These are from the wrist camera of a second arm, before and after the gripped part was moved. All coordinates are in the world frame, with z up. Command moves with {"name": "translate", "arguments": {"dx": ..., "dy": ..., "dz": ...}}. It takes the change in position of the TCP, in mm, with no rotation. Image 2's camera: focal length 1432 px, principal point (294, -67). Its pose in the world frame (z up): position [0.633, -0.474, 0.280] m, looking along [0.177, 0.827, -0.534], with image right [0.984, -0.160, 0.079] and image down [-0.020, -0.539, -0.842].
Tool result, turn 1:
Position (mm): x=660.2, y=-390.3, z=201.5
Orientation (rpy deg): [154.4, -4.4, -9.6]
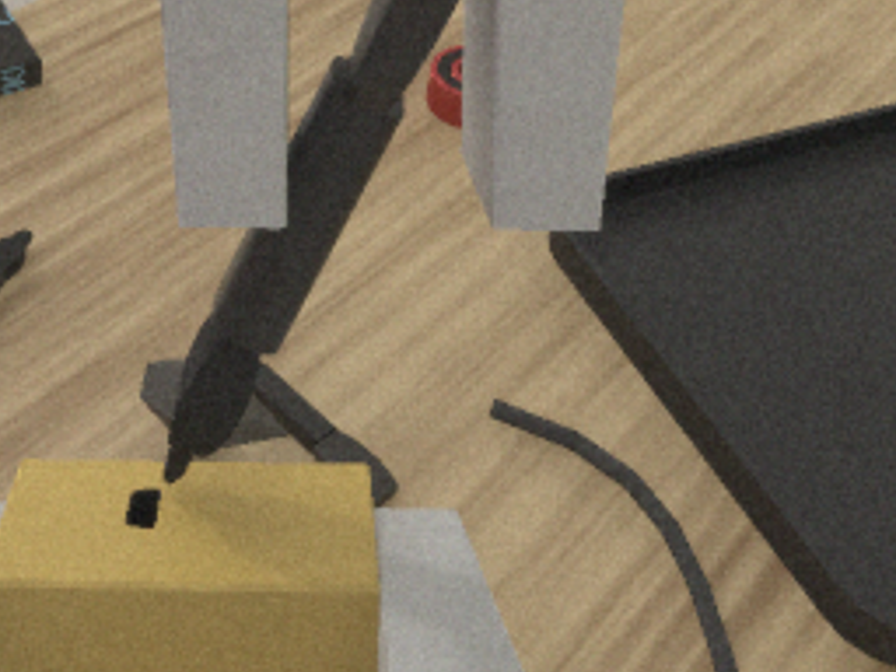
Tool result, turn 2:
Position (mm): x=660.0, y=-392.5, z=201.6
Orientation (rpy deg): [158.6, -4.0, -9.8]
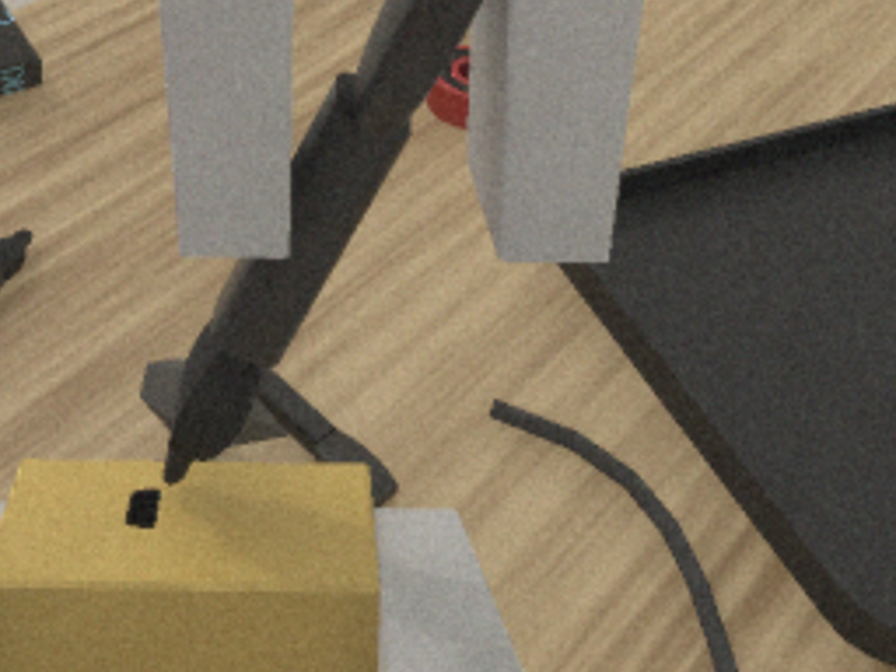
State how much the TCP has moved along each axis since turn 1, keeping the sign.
x=-0.2, y=-2.2, z=0.1
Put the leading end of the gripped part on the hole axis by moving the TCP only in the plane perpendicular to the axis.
{"name": "translate", "arguments": {"dx": -2.5, "dy": -2.5, "dz": 1.0}}
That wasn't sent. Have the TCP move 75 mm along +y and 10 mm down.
{"name": "translate", "arguments": {"dx": 0.0, "dy": 75.0, "dz": -10.0}}
